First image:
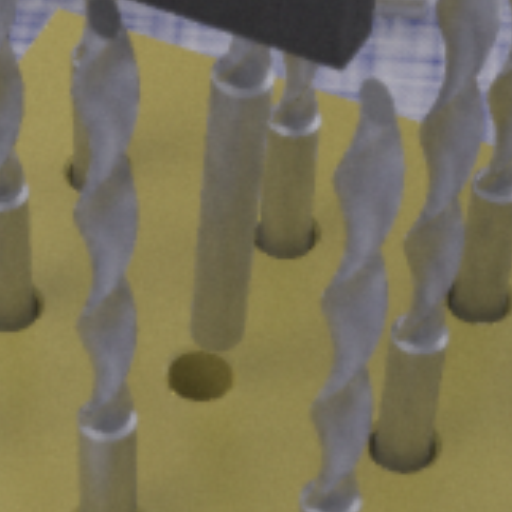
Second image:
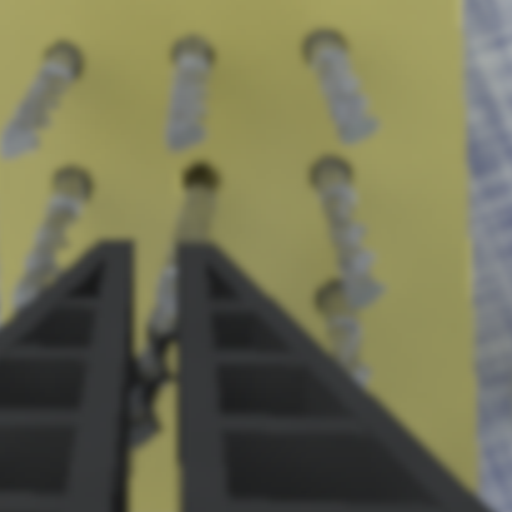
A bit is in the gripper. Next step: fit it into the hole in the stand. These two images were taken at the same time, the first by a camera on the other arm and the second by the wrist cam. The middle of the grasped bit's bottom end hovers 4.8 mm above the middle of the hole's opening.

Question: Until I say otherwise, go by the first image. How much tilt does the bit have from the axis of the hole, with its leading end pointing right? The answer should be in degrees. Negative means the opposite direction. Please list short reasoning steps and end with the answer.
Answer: Leading end at (216, 333)
20 mm back along its center line: (235, 144)
If it were straight, that would be at (227, 121)
The difference has a component of 9.7 px right
At about 15.83 px/mm, that's 9.7 / 15.83 = 0.6 mm
Its tail end leans asin(0.6 / 20) = 2° that way, so its leading end points left
=> -2

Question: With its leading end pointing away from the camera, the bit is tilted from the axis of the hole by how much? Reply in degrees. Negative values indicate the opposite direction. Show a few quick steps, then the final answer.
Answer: Leading end at (216, 333)
20 mm back along its center line: (235, 144)
If it were straight, that would be at (227, 121)
The difference has a component of 21.9 px towards the camera
At about 10.92 px/mm, that's 21.9 / 10.92 = 2.0 mm
Its tail end leans asin(2.0 / 20) = 6° that way, so its leading end points away from the camera
=> 6

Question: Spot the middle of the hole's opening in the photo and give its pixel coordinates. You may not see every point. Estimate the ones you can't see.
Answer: (200, 372)

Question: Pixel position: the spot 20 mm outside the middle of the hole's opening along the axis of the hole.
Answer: (209, 170)

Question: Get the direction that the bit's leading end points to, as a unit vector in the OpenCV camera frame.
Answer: [-0.03, 0.50, 0.87]

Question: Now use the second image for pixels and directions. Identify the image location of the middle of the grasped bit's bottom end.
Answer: (200, 200)

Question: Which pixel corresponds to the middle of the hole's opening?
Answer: (200, 181)

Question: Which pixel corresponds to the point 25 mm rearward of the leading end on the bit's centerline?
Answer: (179, 279)

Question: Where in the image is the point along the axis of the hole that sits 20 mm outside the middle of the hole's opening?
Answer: (198, 226)

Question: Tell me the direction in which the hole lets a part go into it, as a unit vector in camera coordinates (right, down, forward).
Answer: [0.12, -0.13, 0.98]

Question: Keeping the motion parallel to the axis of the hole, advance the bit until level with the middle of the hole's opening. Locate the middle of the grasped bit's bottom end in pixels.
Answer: (200, 190)

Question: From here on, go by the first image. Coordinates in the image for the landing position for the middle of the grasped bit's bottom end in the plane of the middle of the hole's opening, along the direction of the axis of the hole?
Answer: (214, 378)
